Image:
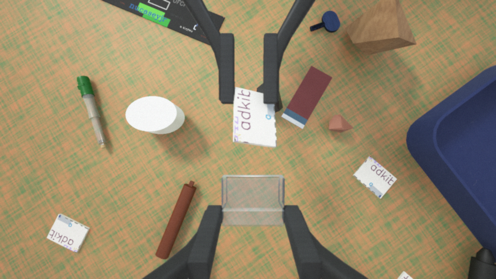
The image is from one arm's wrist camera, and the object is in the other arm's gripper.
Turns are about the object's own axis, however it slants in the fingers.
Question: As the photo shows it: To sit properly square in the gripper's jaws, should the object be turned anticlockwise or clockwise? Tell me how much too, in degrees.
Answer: 22° anticlockwise
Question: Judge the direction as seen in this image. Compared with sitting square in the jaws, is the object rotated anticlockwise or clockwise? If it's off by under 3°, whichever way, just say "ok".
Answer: Clockwise
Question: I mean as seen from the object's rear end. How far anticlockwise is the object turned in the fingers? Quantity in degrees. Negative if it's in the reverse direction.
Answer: +22
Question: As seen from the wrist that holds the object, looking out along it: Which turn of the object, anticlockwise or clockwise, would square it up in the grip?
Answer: Clockwise
